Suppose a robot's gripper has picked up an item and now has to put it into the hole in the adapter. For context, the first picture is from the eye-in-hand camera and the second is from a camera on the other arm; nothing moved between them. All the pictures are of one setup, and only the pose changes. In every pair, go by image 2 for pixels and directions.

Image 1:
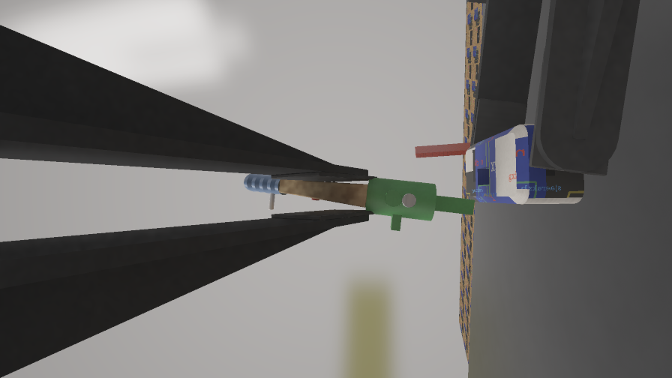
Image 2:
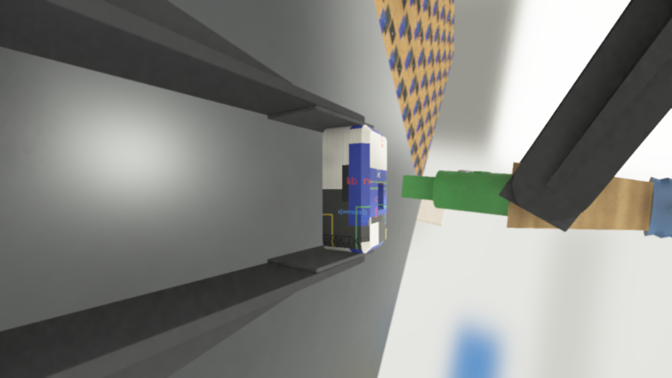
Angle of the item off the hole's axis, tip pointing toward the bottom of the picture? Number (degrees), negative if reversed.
-5
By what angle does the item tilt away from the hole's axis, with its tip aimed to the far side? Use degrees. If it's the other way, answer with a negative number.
7
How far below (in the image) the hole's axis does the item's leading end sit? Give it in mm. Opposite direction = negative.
-3.6

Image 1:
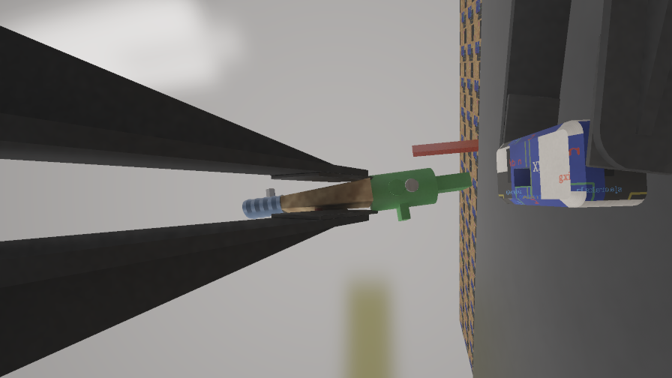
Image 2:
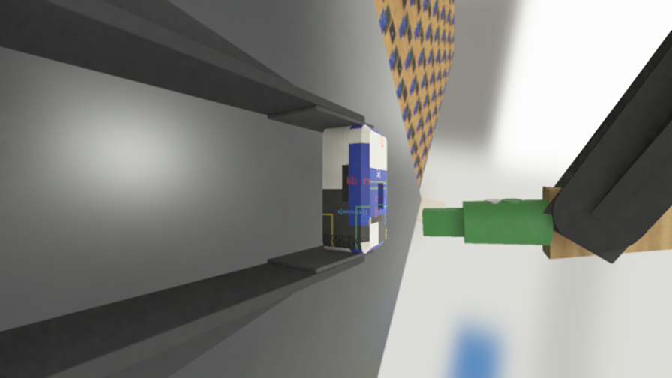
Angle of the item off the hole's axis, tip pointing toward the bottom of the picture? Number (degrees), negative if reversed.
3
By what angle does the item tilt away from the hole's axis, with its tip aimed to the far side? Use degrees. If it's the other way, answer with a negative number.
-5
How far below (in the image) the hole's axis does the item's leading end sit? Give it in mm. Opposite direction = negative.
8.3

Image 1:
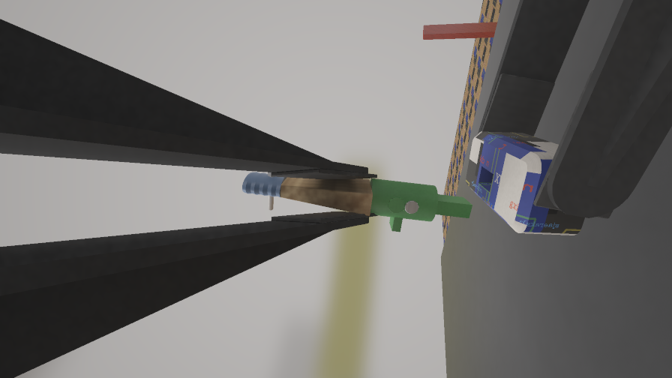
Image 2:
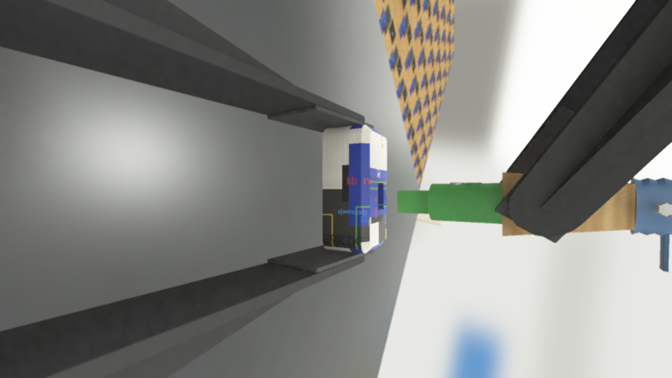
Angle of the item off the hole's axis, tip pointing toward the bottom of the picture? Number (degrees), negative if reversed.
0
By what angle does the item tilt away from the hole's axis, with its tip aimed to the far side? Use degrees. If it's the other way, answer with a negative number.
5
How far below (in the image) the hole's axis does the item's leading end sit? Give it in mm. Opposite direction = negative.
1.7

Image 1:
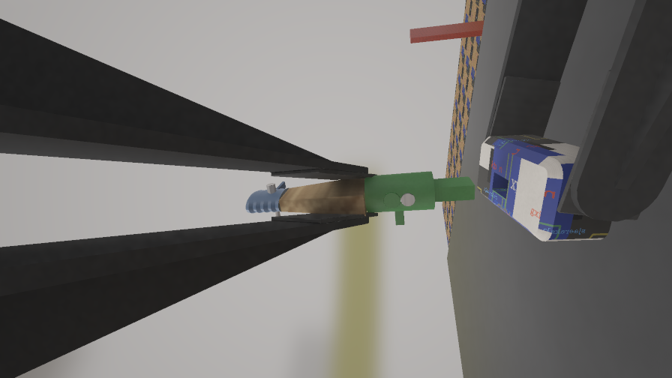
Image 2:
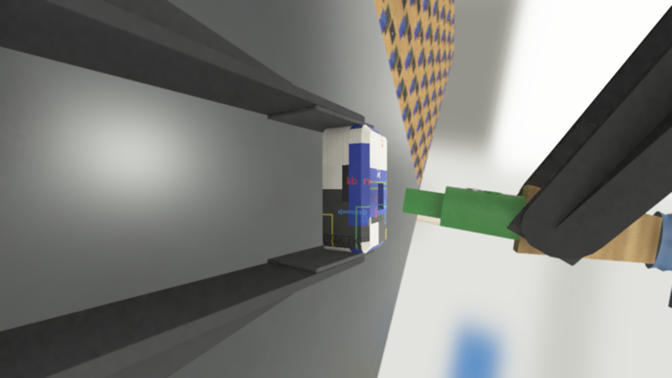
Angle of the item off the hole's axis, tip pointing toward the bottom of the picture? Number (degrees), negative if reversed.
-8
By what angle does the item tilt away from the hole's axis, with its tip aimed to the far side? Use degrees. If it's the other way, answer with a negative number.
-5
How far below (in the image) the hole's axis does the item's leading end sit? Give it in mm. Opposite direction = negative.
1.1
